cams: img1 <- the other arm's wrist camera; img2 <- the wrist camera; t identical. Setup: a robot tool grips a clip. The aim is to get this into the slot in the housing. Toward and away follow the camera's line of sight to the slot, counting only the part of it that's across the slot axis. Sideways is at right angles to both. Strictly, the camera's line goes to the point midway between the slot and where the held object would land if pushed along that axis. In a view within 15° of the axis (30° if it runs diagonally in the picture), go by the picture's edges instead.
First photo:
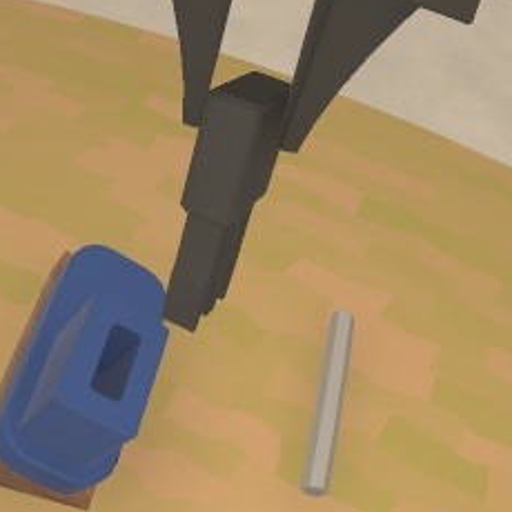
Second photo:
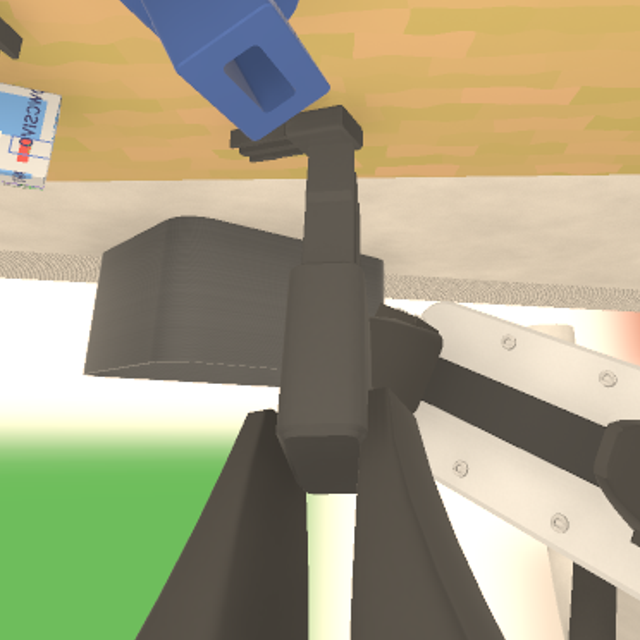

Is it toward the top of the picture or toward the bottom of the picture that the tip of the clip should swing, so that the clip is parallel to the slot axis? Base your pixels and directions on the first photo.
up
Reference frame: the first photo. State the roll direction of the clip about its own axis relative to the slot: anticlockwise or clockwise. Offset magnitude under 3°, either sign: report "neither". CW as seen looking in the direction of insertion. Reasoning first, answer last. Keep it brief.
Across its tip, its midline runs from (178, 299) to (209, 314)
Matched to the slot, that would run from (176, 302) to (211, 310)
So it's rolled about 19° clockwise
Answer: clockwise
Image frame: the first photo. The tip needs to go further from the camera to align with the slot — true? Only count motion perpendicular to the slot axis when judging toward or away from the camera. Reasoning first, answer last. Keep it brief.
The first photo: tip at (194, 306), slot at (116, 361)
The second photo: tip at (335, 178), slot at (261, 81)
Let g be the gap along the axis, d the offset away from the first photo's camera, and s the offset downward in the first photo
s ≈ 1.6 mm
In the first photo it looks 19.9 mm out along the axis: 0.56 g + 0.83 d - 0.01 s = 19.9
In the second photo it looks 21.1 mm out along the axis: 0.77 g - 0.61 d + 0.2 s = 21.1
Solving: g = 30.0 mm, d = 3.8 mm
Answer: no
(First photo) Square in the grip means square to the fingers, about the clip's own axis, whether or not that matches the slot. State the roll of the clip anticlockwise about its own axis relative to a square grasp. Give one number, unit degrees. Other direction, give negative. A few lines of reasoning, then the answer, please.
Across its tip, its midline runs from (178, 299) to (209, 314)
Square in the fingers, that would run from (176, 302) to (211, 310)
So it's rolled about 19° clockwise
Answer: -19
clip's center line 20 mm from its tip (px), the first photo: (217, 225)
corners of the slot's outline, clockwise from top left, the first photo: (113, 321), (142, 337), (119, 404), (88, 388)
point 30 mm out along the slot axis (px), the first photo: (178, 309)
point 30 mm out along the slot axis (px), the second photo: (326, 192)
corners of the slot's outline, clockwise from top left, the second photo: (220, 68), (256, 42), (297, 92), (266, 114)
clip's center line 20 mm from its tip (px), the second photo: (333, 272)
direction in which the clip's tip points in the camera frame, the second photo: [0.00, -0.73, 0.68]
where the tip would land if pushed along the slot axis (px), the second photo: (268, 65)
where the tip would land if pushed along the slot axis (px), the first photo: (130, 358)
